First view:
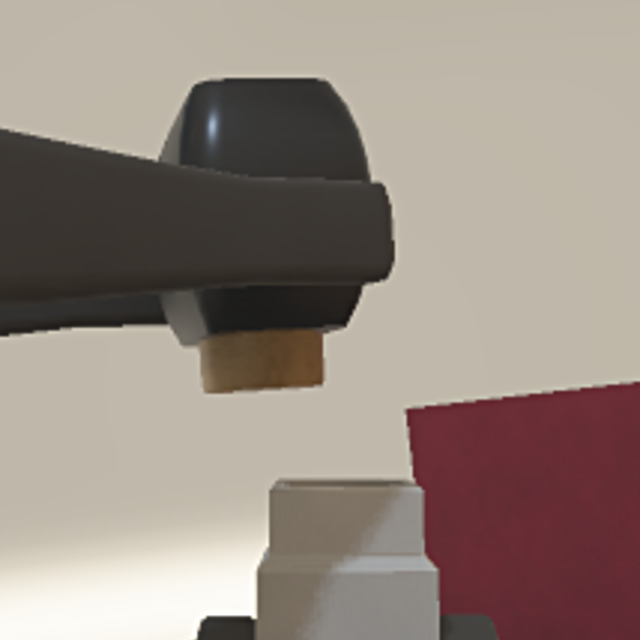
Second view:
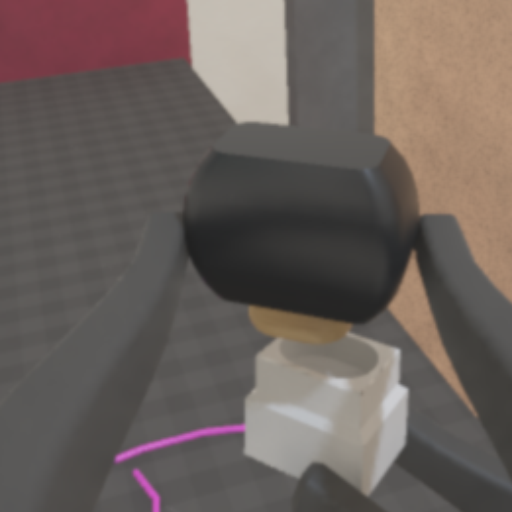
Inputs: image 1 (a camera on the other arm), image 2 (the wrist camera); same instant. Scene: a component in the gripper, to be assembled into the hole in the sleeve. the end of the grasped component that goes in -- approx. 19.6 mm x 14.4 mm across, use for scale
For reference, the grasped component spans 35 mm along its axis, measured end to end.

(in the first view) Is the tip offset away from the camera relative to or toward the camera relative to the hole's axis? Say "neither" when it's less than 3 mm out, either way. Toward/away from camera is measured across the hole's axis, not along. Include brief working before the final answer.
The first view: tip at (262, 389), hole at (344, 483)
The second view: tip at (301, 319), hole at (328, 351)
Let g be the gap along the axis, d the offset away from the first view's camera, and s the offset to the right in the first view
s ≈ -10.1 mm
In the first view it looks 11.7 mm out along the axis: 1.0 g + 0.05 d = 11.7
In the second view it looks -5.2 mm across the axis (right is positive): -0.9 d + 0.44 s = -5.2
Solving: g = 11.7 mm, d = 0.8 mm
So: neither

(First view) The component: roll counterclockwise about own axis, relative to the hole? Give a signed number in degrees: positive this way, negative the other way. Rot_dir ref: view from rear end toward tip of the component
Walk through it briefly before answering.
Across its tip, its midline runs from (208, 393) to (315, 386)
Matched to the hole, that would run from (208, 393) to (317, 386)
So it's rolled about 14° counterclockwise
So: 14

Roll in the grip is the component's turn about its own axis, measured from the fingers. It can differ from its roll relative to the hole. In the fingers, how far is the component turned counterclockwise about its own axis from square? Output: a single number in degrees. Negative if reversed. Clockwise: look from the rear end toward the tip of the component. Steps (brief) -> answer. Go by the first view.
Across its tip, its midline runs from (208, 393) to (315, 386)
Square in the fingers, that would run from (213, 392) to (309, 387)
So it's rolled about 17° clockwise
So: -17

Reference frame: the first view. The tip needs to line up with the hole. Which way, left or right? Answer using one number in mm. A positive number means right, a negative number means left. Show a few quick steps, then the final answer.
Tip at (262, 389), hole at (344, 483)
Gap along the axis ≈ 11.6 mm
Pushed straight in, it lands at (263, 483)
Its miss has a component of 80.8 px left
Scale that way ≈ 8.02 px/mm
Offset = 80.8 / 8.02 = 10.1 mm
So: 10.1

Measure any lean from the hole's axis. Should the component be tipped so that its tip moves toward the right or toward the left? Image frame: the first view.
Its tip should move toward the left.

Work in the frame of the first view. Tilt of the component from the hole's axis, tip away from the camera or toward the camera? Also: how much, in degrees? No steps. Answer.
Away, 1°

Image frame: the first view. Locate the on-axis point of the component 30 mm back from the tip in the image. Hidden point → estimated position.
(247, 150)

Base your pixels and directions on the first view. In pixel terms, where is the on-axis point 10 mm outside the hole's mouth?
(343, 402)

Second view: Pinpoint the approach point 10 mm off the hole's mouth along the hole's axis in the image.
(329, 305)

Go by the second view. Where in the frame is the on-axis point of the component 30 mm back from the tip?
(301, 170)

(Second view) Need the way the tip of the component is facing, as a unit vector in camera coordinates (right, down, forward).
[0.01, 0.96, 0.26]

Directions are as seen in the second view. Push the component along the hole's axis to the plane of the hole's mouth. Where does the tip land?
(300, 375)
